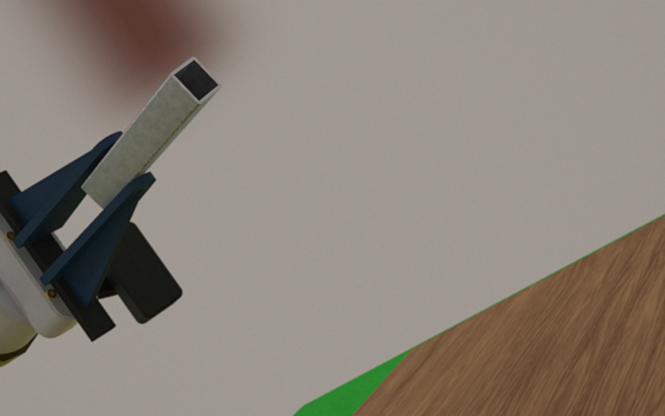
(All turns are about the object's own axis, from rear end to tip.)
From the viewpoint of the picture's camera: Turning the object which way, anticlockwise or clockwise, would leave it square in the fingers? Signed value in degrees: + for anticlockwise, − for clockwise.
-12
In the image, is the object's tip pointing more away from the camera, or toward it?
Toward
